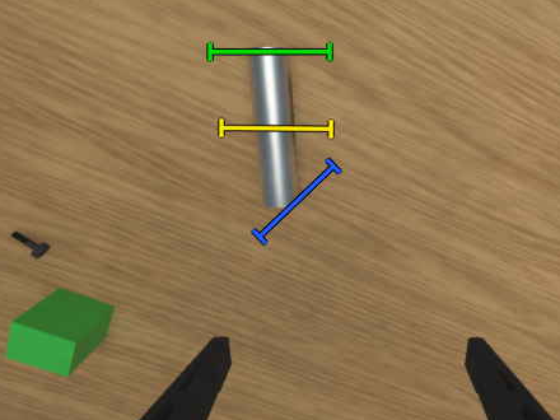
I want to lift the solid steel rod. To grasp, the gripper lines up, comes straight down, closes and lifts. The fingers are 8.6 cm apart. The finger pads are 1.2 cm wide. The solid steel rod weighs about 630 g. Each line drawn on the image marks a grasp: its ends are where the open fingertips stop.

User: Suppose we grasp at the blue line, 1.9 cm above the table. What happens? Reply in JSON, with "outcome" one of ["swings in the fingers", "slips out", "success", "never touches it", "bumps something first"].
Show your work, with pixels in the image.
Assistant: Open fingertips: (259, 236) and (333, 166)
Way in: clear.
The fingers overlap it by 1.0 cm from their tips.
They meet a corner or a slope.
That's too steep for friction to hold.
Answer: {"outcome": "slips out"}
